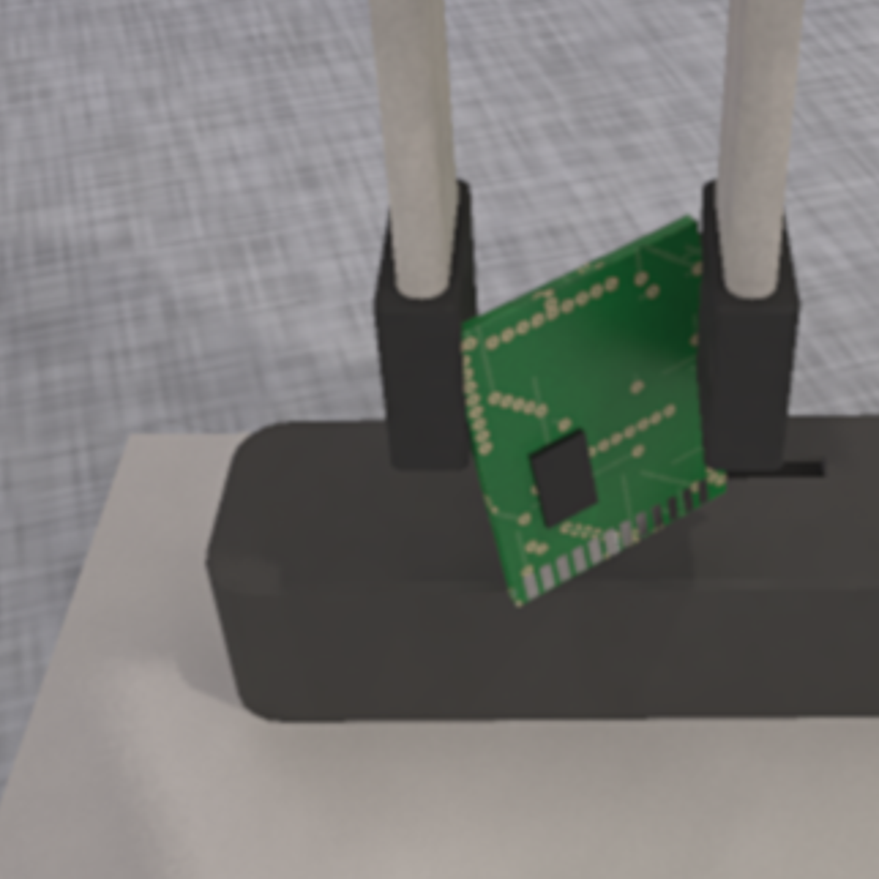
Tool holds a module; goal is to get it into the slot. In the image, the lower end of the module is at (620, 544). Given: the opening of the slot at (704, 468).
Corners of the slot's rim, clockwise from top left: (585, 461), (822, 458), (825, 475), (584, 477)
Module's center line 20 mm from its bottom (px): (597, 413)
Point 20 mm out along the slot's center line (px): (710, 332)
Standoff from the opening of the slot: 0.32 cm
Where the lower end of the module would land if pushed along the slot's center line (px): (620, 565)
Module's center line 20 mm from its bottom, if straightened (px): (621, 402)

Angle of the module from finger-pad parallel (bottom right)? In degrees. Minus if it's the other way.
8

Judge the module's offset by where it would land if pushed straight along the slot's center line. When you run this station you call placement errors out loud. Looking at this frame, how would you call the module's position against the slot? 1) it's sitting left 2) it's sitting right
1

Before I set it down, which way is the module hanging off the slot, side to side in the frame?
Left

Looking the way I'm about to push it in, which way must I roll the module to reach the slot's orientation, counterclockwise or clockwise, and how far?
Clockwise, 31°.

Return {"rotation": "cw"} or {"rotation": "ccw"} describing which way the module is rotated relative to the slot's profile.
{"rotation": "ccw"}

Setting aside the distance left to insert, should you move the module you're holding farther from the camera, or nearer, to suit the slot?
Farther

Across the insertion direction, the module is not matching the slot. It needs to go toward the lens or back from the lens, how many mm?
Back from the lens, 16.6 mm.

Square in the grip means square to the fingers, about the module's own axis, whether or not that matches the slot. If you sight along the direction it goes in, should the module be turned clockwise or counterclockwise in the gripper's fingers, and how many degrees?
Clockwise, 31 degrees

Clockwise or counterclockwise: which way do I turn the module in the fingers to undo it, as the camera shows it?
clockwise

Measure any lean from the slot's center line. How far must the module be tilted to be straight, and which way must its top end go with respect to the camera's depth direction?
5 degrees, top end away from the camera

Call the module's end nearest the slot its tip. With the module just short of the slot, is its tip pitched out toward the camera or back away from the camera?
Back away from the camera
